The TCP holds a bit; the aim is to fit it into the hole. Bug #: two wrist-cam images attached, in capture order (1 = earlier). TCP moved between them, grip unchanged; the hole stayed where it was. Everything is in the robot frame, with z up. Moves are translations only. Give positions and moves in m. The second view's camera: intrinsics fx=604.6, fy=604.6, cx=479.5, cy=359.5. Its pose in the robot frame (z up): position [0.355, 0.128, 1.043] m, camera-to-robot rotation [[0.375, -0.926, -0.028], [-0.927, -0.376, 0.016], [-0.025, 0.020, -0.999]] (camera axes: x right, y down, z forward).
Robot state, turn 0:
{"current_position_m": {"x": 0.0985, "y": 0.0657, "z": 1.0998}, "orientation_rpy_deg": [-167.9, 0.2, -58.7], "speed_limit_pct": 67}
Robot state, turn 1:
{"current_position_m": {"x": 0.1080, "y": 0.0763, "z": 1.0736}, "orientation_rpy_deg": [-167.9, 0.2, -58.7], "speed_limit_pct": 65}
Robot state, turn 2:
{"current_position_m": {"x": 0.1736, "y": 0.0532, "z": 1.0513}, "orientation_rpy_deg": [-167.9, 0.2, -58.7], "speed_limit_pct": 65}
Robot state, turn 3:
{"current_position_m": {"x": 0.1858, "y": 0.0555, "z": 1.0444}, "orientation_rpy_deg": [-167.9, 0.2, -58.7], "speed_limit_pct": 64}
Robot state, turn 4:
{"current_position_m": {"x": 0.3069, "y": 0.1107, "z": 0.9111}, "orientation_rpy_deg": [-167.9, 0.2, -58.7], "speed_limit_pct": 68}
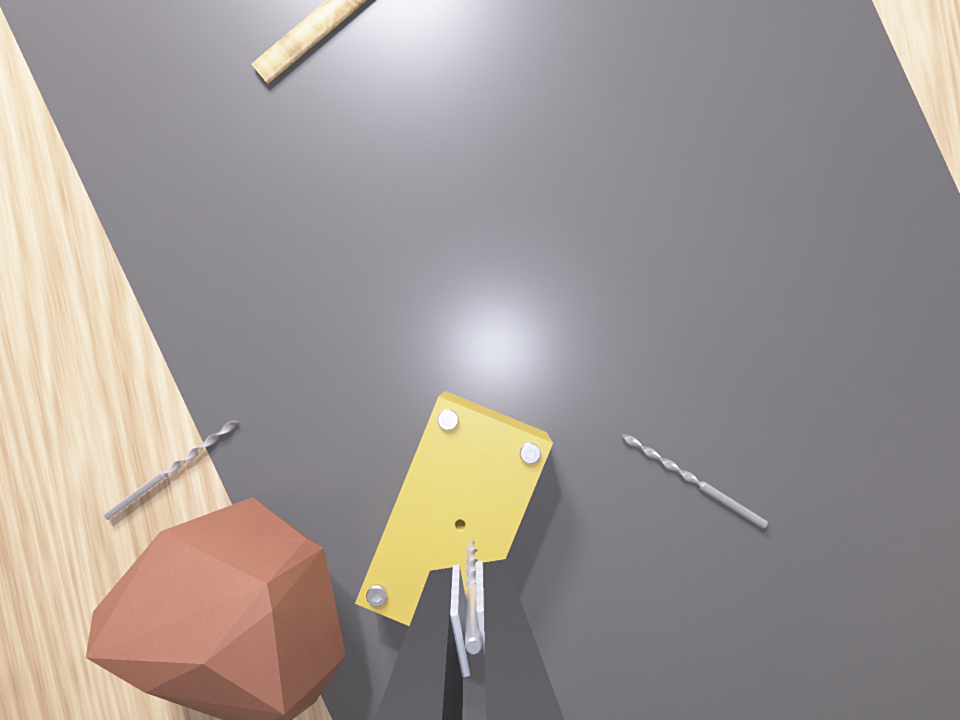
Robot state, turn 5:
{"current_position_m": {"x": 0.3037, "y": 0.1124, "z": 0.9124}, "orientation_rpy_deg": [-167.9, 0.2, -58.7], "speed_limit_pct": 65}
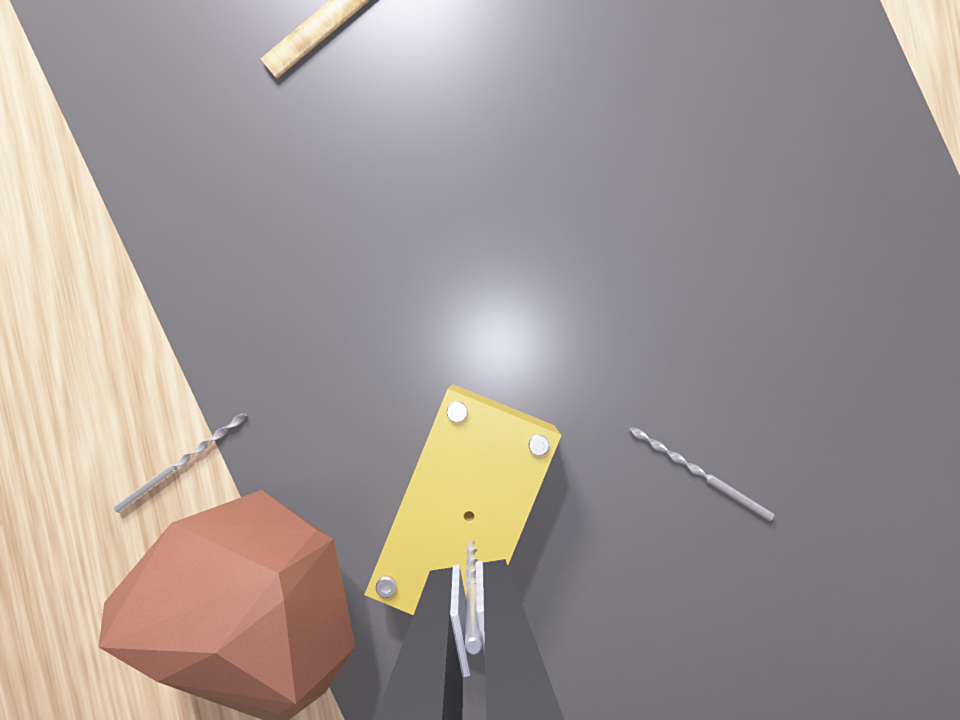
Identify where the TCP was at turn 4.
{"x": 0.3069, "y": 0.1107, "z": 0.9111}

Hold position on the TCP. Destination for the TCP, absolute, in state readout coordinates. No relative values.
{"x": 0.3037, "y": 0.1124, "z": 0.9124}
